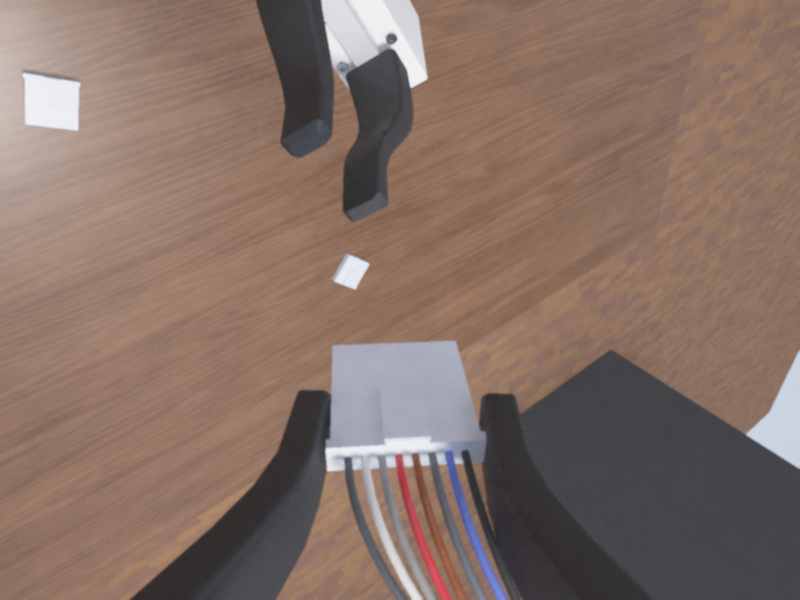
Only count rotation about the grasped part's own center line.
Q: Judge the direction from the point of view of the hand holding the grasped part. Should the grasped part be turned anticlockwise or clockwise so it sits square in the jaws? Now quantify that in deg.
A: 2° anticlockwise
